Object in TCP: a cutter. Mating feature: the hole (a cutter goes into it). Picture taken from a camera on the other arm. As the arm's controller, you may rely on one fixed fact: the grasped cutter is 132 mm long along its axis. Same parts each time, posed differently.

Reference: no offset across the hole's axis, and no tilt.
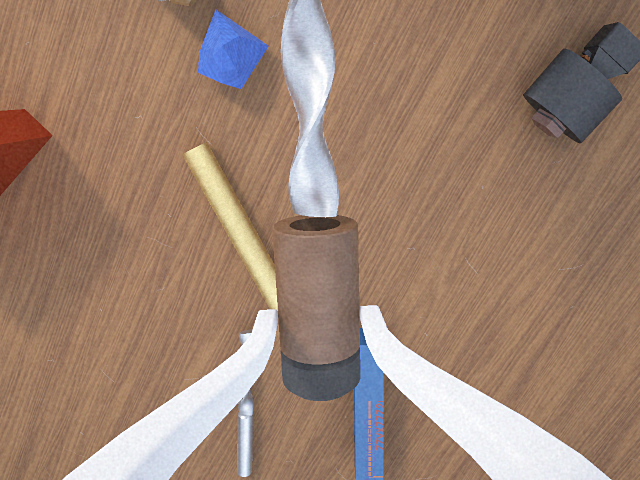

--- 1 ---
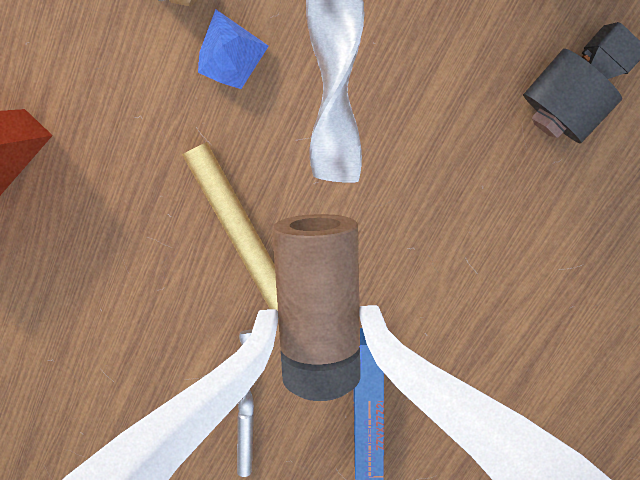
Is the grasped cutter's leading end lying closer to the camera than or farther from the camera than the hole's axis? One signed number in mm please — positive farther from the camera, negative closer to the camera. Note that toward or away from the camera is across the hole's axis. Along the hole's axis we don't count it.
-2
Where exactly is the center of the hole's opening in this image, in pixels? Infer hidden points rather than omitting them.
(315, 224)
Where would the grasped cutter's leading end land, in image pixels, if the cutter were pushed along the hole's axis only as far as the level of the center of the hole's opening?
(336, 225)

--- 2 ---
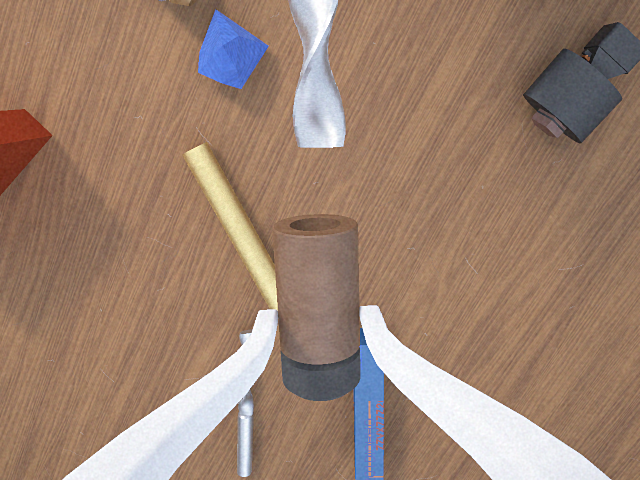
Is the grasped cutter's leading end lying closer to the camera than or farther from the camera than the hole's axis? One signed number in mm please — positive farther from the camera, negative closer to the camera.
-1
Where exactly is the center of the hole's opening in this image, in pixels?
(315, 224)
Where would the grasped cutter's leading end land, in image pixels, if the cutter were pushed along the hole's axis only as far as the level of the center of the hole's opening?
(323, 224)

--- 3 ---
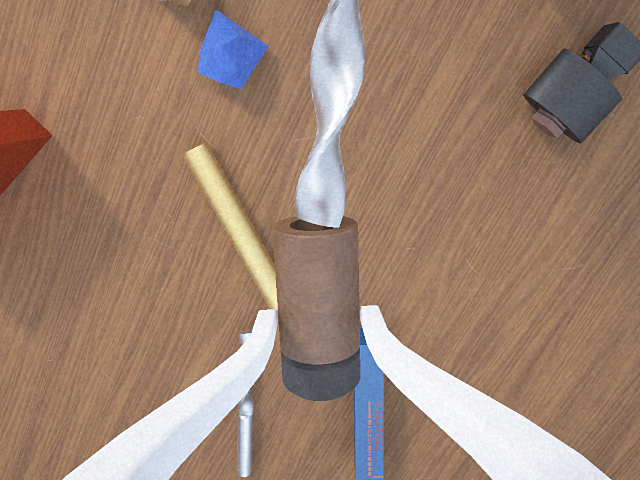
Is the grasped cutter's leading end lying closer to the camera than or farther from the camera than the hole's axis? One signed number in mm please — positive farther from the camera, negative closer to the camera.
-3
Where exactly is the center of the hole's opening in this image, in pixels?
(315, 224)
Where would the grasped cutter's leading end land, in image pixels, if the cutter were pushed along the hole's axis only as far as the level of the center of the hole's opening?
(317, 226)

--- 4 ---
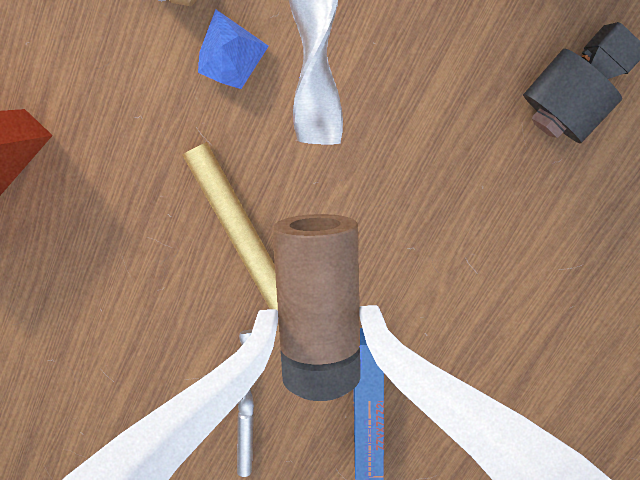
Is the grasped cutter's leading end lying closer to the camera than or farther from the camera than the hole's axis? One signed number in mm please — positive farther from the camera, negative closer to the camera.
7
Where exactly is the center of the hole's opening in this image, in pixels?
(315, 224)
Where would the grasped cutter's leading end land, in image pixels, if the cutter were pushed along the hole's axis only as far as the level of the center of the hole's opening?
(321, 217)

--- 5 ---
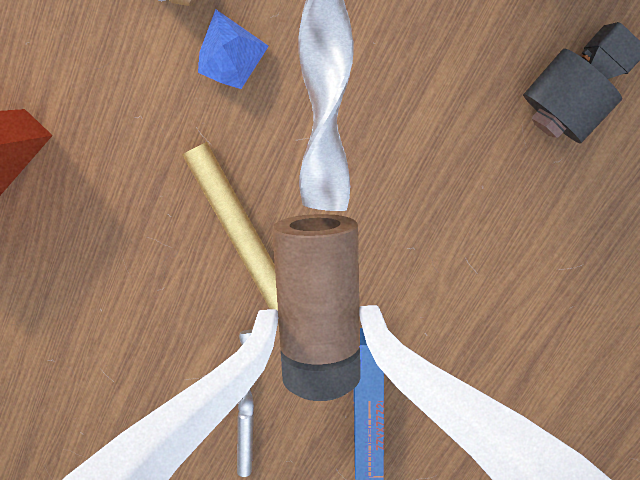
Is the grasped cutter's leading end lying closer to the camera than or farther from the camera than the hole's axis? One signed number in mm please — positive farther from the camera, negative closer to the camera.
-2
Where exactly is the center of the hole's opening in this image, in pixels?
(315, 224)
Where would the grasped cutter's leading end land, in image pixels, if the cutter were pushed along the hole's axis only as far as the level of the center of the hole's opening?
(325, 225)

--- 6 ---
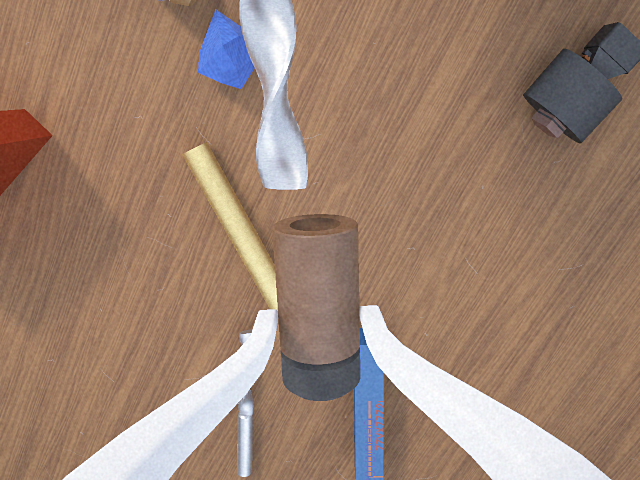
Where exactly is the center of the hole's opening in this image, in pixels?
(315, 224)
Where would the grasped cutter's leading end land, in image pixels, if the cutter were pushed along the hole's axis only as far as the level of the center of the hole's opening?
(287, 225)

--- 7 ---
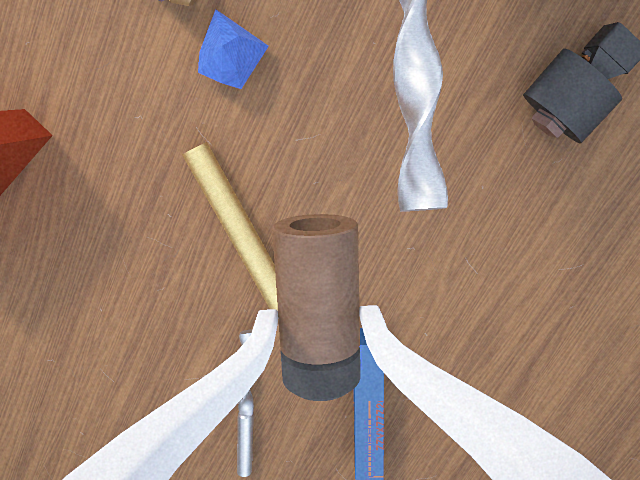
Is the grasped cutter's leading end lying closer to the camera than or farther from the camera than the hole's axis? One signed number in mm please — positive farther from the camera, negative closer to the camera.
4
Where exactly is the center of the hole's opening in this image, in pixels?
(315, 224)
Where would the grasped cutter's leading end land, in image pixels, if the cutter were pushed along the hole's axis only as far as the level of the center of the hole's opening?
(422, 218)
